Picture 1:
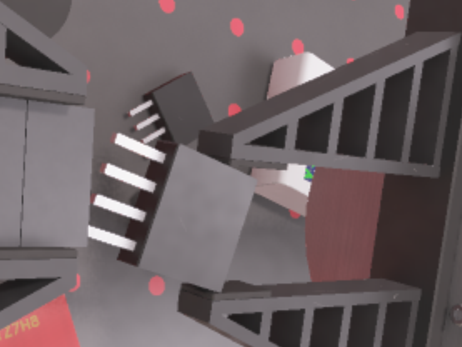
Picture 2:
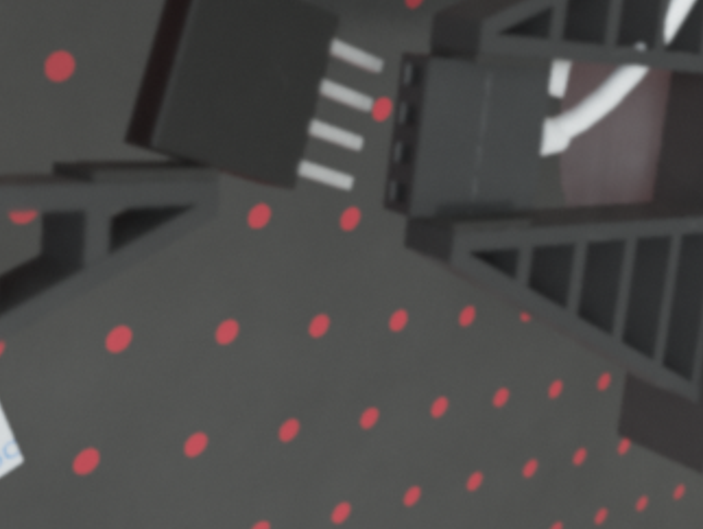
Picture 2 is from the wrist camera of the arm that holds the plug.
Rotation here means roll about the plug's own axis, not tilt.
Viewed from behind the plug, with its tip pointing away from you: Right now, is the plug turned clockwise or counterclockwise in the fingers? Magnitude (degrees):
0 deg
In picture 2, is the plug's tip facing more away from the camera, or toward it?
away
